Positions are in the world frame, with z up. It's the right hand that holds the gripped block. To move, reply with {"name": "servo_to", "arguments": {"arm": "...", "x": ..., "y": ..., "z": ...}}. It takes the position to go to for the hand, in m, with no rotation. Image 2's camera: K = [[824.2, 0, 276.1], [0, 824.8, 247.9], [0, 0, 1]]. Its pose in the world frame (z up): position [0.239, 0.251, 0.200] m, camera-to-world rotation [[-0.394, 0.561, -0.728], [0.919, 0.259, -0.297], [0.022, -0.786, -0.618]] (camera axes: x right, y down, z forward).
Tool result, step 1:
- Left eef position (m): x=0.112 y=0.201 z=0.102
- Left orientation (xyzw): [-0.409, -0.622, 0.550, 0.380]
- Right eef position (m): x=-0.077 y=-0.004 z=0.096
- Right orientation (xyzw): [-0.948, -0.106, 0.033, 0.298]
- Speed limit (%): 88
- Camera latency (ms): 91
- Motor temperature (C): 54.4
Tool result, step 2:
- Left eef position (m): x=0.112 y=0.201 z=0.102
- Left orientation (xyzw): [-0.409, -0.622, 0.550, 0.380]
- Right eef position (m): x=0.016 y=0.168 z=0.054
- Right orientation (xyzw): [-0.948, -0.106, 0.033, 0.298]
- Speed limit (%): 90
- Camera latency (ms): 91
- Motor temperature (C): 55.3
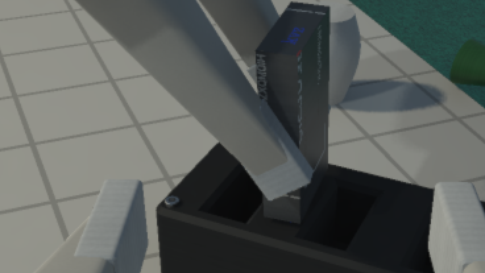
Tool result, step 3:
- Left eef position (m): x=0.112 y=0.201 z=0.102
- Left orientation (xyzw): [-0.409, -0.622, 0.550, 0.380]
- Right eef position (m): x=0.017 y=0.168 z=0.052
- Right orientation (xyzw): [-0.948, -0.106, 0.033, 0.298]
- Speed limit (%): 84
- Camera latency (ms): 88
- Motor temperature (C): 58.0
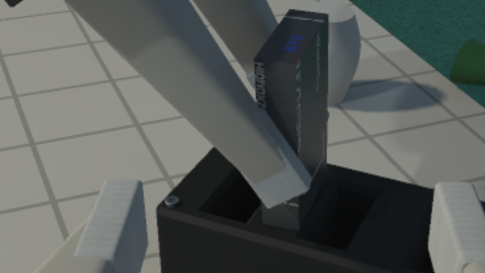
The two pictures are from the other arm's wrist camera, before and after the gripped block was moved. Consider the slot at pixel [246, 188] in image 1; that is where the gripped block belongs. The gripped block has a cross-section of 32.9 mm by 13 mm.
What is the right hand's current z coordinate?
0.052 m

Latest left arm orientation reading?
[-0.409, -0.622, 0.550, 0.380]
